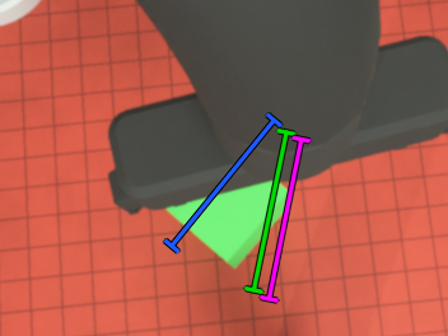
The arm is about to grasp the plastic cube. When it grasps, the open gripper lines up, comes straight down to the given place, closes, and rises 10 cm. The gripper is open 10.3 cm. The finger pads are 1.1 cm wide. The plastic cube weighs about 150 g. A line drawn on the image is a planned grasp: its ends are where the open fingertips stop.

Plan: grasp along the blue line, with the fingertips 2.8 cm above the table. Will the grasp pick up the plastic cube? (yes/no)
yes
